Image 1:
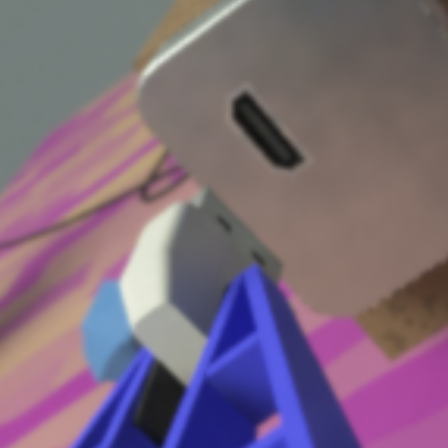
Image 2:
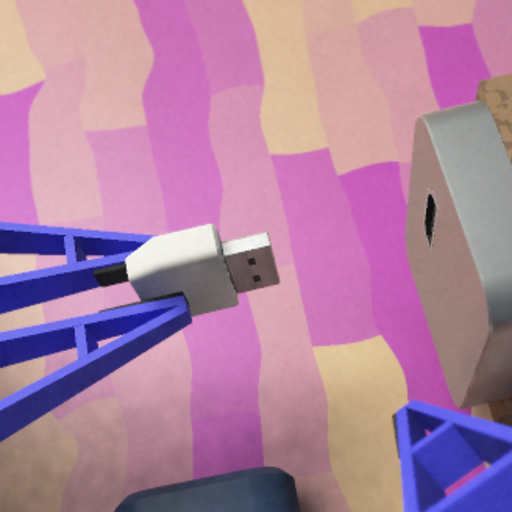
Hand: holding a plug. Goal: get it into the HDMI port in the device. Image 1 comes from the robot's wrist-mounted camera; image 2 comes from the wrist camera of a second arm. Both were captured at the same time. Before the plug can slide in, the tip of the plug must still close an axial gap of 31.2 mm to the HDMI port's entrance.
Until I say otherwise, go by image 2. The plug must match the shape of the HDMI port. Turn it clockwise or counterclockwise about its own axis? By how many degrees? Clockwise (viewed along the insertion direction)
3° clockwise

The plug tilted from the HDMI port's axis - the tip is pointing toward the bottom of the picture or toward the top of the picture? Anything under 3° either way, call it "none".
none
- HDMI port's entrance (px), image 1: (264, 133)
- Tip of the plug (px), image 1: (232, 234)
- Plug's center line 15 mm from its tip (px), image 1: (212, 299)
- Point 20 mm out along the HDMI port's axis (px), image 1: (245, 194)
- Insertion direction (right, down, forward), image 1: [0.01, -0.33, 0.95]
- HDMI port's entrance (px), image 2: (430, 218)
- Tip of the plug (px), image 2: (273, 255)
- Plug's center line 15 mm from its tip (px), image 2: (197, 273)
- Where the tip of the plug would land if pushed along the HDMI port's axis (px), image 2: (430, 218)
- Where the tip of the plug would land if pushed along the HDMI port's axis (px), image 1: (264, 133)
